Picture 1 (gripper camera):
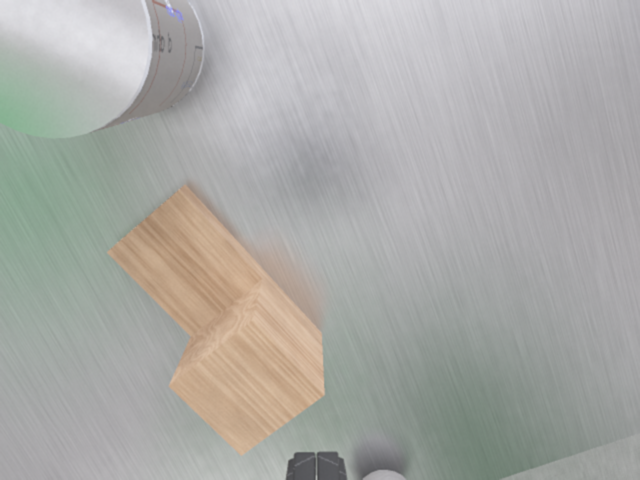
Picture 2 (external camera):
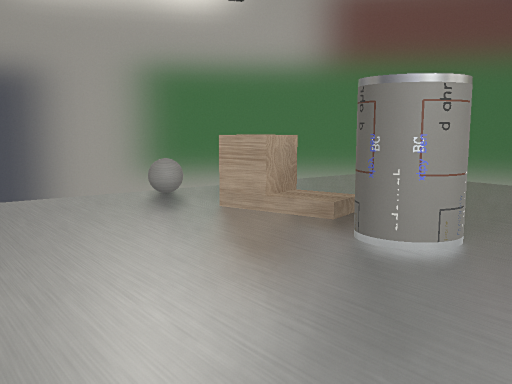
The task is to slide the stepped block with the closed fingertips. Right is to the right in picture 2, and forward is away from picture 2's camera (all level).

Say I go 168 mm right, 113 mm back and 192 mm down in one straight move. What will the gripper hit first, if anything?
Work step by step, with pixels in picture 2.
Path of the gripper's tip: (236, 0) to (481, 256)
Height above the table: 184 mm to -8 mm
After 151 mm, a finger hits the can at (369, 82).
Answer: The can
